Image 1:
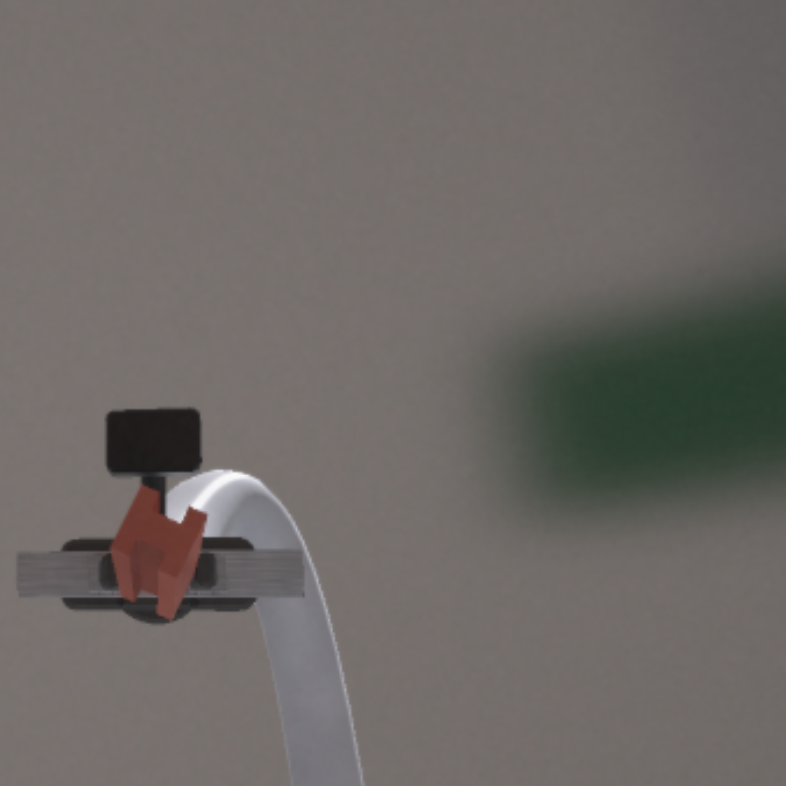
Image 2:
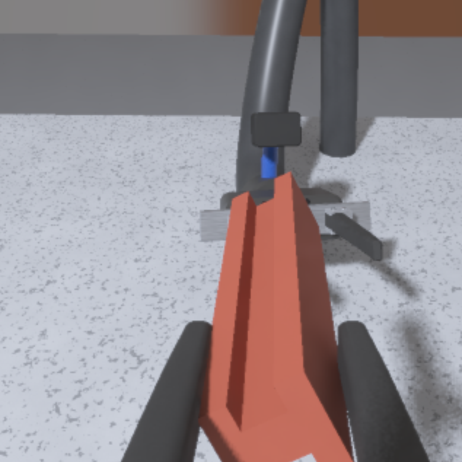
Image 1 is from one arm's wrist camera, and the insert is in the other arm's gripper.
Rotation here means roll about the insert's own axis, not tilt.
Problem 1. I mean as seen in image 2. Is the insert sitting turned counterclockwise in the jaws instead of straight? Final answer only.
yes
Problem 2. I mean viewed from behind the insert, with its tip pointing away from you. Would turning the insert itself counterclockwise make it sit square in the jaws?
no
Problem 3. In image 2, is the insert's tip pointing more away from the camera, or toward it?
away
